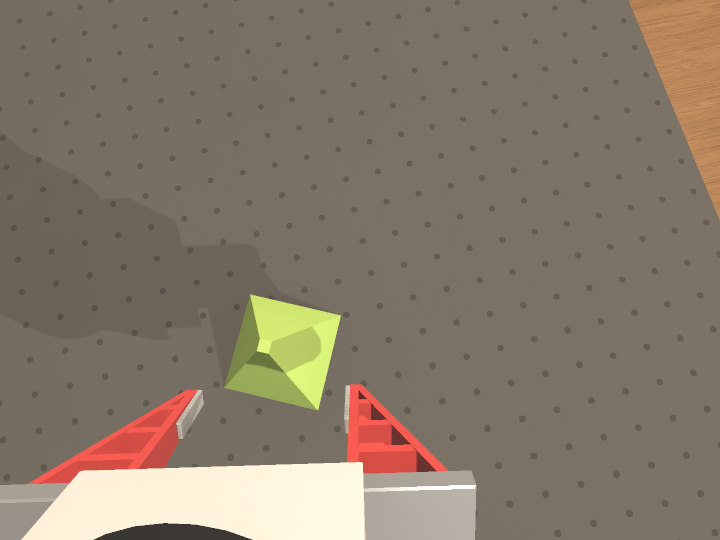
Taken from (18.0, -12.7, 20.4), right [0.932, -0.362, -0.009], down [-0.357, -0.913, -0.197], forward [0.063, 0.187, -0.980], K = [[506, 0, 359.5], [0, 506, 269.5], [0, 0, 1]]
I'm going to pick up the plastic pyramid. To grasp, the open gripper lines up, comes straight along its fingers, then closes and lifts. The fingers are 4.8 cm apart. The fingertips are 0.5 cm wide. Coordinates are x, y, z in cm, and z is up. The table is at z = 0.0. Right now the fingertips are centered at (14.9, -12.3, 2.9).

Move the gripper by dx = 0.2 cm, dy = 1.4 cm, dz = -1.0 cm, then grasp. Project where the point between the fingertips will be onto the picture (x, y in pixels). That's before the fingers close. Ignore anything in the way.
(271, 354)

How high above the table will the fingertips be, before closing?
2.0 cm

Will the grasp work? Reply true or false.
true

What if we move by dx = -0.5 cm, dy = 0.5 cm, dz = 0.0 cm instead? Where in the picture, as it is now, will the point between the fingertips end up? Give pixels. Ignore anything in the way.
(256, 384)
